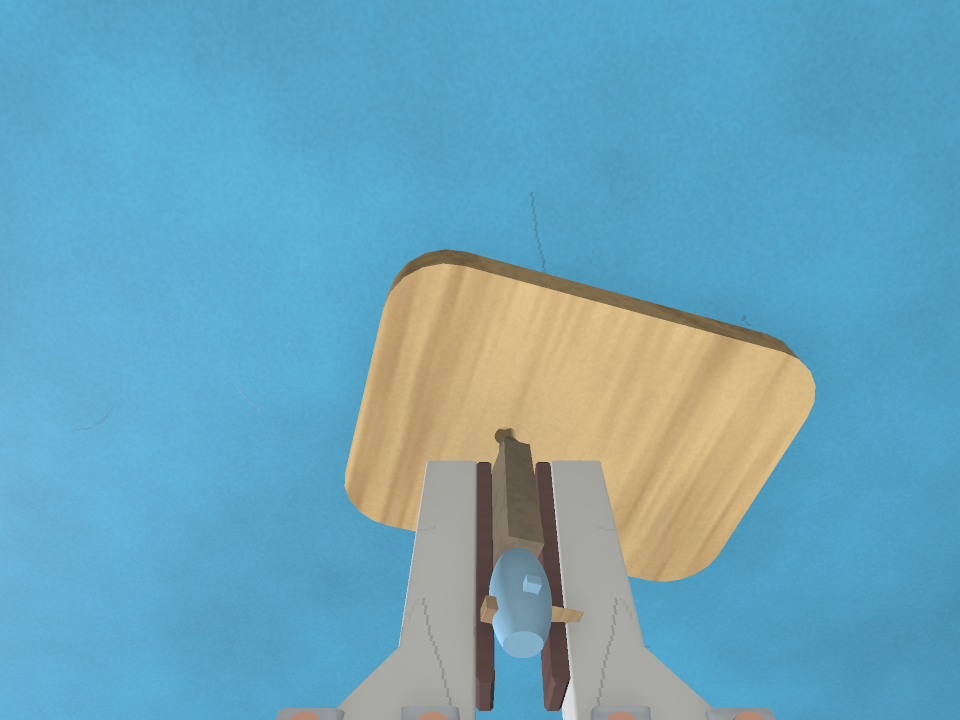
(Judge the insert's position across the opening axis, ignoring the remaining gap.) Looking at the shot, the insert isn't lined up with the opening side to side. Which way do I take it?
Left
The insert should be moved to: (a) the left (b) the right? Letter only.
a
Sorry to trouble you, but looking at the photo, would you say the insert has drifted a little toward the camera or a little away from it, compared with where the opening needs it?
toward
